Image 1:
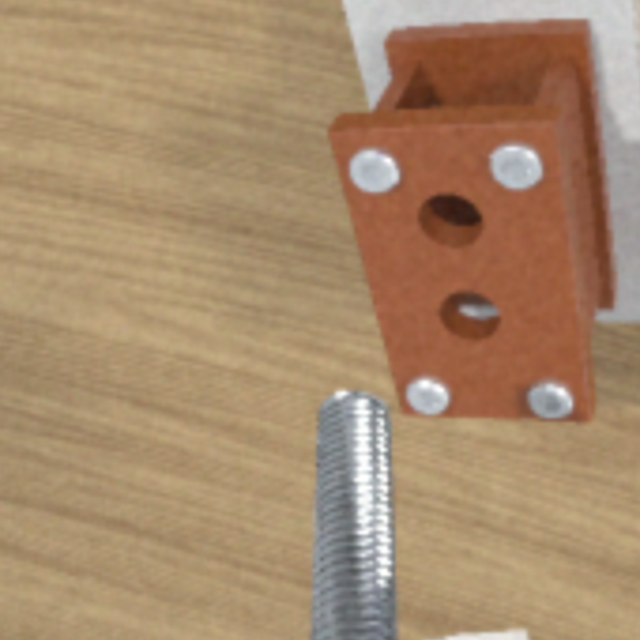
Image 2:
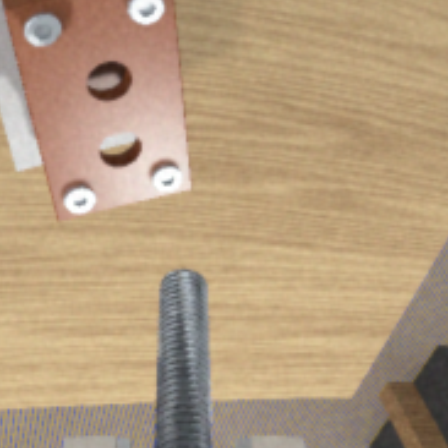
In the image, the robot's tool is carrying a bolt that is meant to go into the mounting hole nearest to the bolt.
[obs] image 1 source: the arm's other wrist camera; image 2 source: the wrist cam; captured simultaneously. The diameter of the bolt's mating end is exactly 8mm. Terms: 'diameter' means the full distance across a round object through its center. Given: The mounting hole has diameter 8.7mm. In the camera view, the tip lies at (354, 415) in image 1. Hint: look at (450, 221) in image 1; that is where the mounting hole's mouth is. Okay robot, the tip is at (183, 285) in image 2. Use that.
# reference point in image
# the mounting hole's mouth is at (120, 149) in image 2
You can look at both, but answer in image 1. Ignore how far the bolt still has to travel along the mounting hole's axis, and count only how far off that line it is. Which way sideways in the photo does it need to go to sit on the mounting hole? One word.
right

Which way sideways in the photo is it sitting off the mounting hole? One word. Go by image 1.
left

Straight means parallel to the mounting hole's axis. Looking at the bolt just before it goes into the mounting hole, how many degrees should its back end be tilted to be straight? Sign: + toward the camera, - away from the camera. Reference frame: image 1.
-6°

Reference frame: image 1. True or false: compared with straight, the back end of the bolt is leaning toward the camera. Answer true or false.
true

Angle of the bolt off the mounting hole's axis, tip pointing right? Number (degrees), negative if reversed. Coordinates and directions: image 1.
-14

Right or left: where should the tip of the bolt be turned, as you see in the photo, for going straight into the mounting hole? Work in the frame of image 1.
right

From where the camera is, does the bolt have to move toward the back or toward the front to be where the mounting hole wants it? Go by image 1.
back

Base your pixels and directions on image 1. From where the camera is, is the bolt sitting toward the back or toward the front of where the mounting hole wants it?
front
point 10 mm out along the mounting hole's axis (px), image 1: (434, 262)
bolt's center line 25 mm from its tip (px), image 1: (354, 595)
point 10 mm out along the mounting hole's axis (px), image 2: (131, 175)
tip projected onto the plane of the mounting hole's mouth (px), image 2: (128, 155)
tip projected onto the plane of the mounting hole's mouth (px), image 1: (438, 210)
